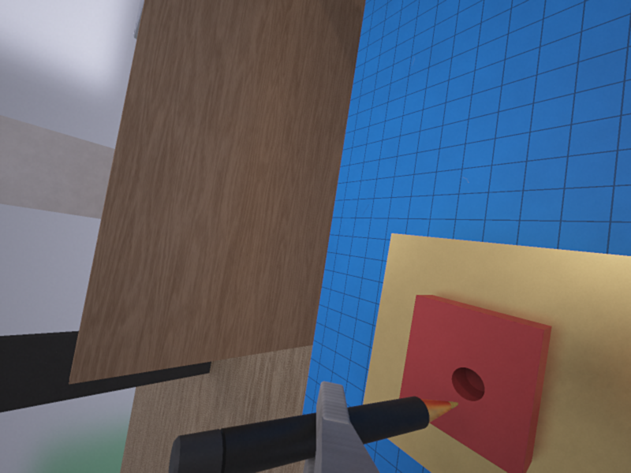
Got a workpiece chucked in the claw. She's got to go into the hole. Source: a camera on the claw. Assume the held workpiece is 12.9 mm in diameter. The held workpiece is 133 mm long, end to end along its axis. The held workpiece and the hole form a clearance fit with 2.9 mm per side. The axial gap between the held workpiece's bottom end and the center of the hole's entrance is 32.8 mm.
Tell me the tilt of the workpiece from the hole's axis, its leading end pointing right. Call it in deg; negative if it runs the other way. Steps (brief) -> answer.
Leading end at (457, 403)
50 mm back along its center line: (387, 418)
If it were straight, that would be at (408, 436)
The difference has a component of 23.6 px left
At about 2.33 px/mm, that's 23.6 / 2.33 = 10.1 mm
Its rear end leans asin(10.1 / 50) = 12° that way, so its leading end points right
Final answer: 12
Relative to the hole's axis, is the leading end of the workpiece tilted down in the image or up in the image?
Down
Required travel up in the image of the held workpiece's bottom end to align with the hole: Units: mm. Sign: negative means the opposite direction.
1.7
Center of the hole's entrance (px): (467, 383)
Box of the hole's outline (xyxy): [451, 367, 484, 401]
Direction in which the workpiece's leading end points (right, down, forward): [0.86, 0.18, 0.48]
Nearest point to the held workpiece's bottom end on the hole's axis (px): (445, 397)
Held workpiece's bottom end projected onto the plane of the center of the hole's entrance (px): (478, 389)
